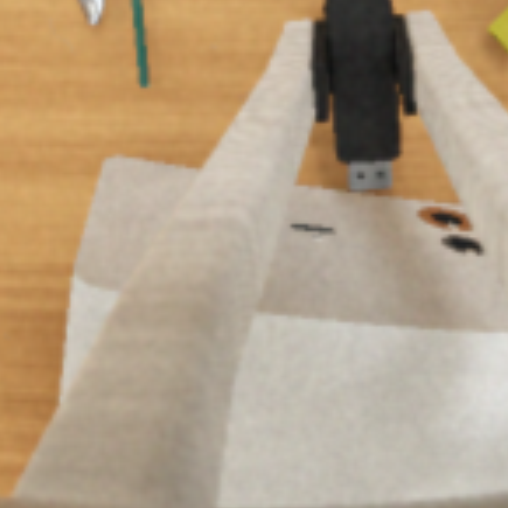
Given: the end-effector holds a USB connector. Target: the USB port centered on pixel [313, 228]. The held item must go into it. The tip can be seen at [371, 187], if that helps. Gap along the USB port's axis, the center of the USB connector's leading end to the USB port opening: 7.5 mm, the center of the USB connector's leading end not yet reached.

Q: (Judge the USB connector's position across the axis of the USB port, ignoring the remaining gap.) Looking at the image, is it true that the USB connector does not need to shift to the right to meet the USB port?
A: Yes
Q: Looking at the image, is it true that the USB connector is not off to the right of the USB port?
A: No
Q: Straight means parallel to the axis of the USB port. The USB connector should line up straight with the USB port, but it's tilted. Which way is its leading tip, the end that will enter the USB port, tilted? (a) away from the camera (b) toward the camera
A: a
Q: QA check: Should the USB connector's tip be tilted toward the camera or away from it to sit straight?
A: The tip should be tilted 10° toward the camera.
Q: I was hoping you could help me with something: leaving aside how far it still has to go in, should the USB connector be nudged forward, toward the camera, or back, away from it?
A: forward
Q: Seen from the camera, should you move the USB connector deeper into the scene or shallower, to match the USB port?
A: Shallower
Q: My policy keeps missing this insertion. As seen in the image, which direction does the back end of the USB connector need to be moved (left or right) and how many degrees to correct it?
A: Right, 15 degrees
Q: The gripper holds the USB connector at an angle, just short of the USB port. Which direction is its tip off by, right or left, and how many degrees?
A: Right, 15 degrees
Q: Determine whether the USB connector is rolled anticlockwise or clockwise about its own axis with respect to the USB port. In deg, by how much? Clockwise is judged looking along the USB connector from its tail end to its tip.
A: Hard to tell from this view: probably between 31° clockwise and 6° anticlockwise. A closer look or another angle would help.
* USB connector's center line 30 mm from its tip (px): [360, 38]
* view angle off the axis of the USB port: 67°
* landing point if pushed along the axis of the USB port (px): [363, 222]
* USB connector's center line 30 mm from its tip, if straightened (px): [404, 35]
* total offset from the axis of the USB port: 12 mm
